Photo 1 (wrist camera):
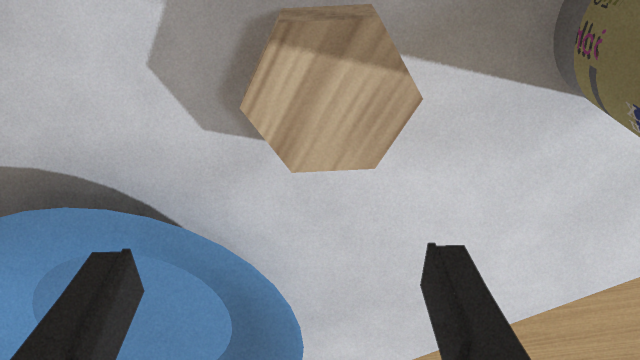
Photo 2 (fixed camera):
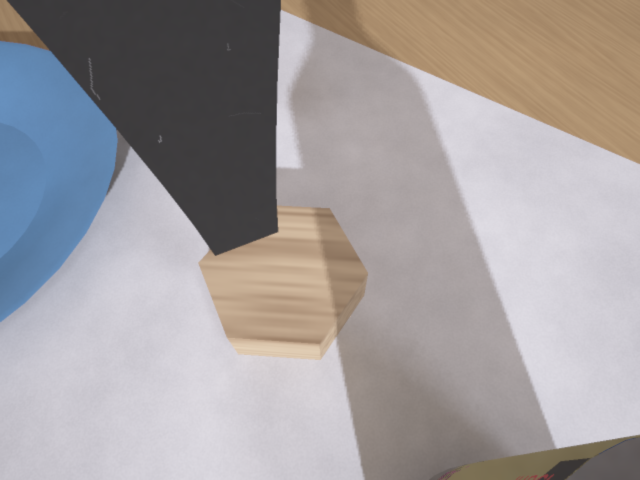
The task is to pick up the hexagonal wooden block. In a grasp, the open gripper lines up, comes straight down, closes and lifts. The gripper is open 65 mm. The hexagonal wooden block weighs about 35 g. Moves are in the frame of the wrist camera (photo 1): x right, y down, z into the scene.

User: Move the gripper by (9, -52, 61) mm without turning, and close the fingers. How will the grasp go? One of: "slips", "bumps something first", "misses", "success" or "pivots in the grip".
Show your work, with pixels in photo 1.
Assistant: Open fingertips: (231, 94) and (406, 92)
Their height above the table: 10 mm
Way in: a finger hits the hexagonal wooden block at (415, 108).
Answer: bumps something first
